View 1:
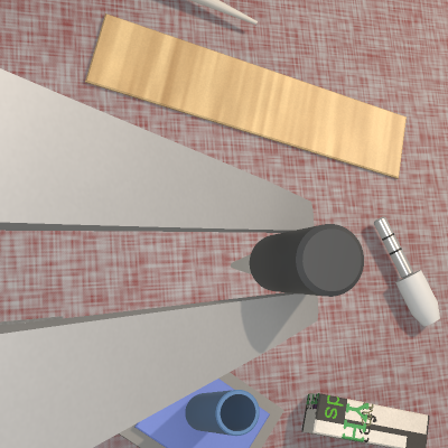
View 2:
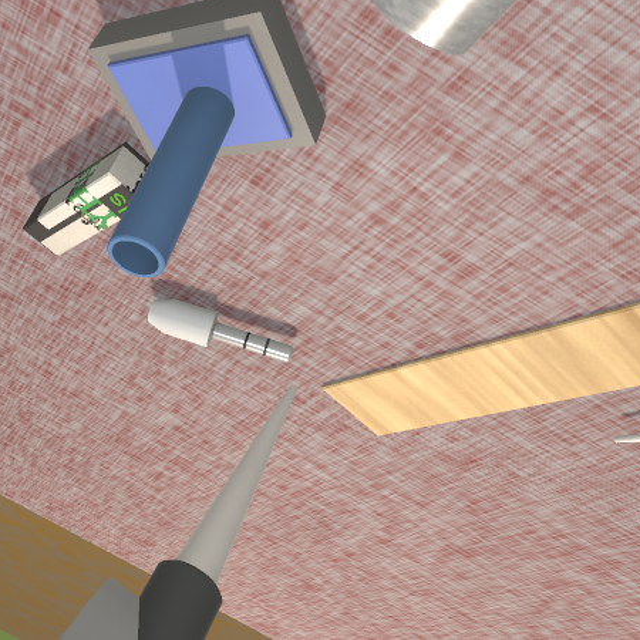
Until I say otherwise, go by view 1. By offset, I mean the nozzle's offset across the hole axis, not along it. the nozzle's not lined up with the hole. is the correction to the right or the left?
to the right

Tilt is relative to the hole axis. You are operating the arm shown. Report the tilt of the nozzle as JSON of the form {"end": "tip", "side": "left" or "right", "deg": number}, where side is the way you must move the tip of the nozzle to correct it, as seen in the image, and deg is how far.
{"end": "tip", "side": "left", "deg": 2}

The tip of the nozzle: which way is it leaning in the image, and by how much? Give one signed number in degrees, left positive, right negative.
-2°

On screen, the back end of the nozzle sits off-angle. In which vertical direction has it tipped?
Down

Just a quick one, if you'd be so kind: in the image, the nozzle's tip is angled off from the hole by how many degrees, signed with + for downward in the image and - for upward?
-11°

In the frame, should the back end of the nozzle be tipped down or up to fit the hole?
up

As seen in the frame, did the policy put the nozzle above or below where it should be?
Above

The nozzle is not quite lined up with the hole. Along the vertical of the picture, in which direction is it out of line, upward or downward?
Upward

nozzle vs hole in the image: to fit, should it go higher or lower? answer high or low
low
